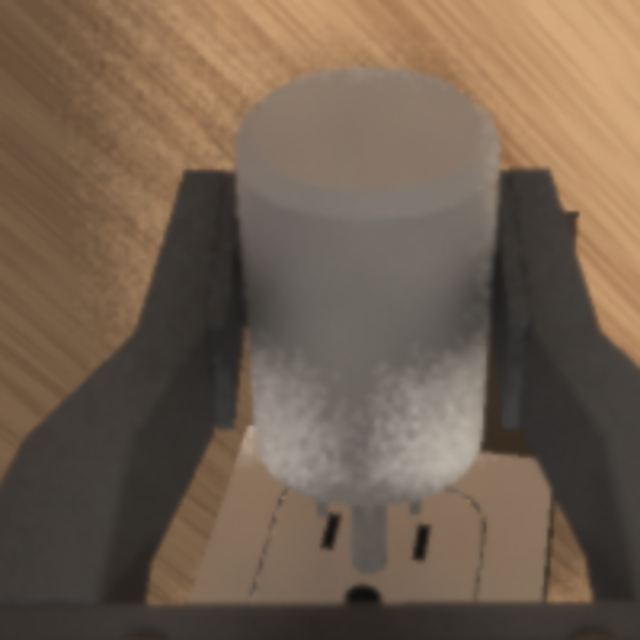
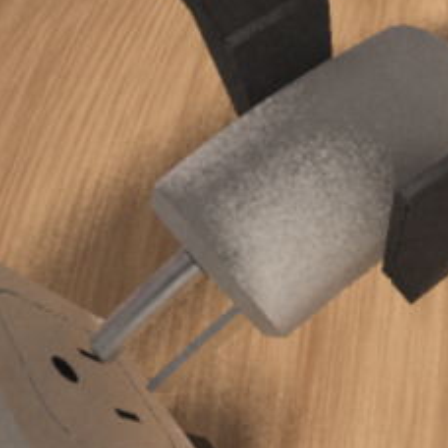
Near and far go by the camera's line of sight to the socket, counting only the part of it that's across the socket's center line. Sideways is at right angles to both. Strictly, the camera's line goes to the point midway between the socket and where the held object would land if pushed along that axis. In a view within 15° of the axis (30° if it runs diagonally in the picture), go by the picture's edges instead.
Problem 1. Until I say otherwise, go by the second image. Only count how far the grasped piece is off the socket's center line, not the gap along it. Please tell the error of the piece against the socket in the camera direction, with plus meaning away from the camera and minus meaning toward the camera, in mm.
+2 mm
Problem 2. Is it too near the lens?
No
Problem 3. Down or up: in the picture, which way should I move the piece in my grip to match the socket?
up
